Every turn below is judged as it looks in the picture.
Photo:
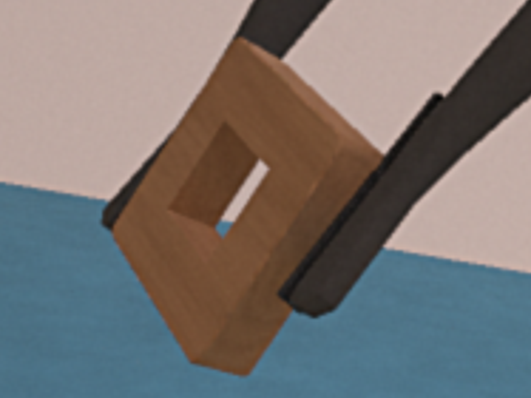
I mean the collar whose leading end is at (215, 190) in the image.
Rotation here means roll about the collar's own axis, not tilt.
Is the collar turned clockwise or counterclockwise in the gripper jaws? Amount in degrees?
clockwise, 19.2 degrees

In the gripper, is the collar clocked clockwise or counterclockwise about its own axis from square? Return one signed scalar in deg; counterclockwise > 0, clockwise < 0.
-19.2
